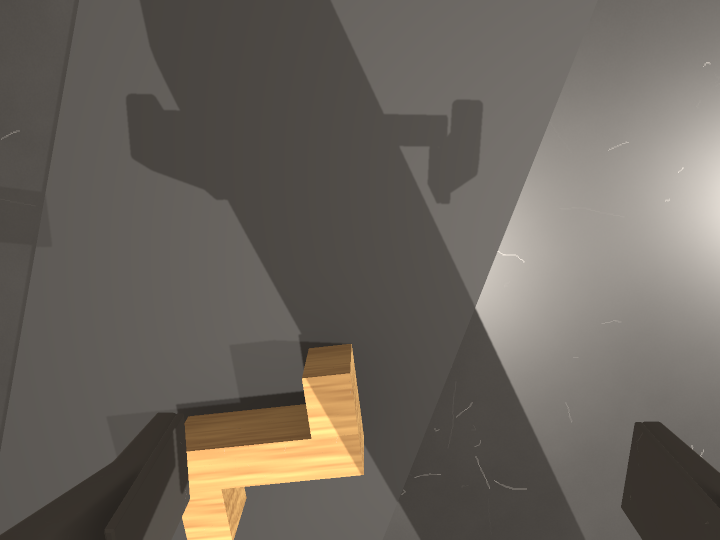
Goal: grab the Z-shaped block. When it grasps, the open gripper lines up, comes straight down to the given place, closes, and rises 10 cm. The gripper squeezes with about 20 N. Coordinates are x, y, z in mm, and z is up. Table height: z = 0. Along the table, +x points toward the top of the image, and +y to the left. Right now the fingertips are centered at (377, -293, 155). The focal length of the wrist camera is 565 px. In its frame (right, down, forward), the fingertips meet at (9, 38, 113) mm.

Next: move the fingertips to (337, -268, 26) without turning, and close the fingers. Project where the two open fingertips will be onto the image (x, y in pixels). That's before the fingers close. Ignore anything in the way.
(226, 365) and (427, 368)

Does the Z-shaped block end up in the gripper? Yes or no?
Yes

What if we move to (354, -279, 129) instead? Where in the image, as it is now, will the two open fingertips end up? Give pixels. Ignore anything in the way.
(171, 473) and (515, 479)

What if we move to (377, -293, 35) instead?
(276, 284) and (493, 288)
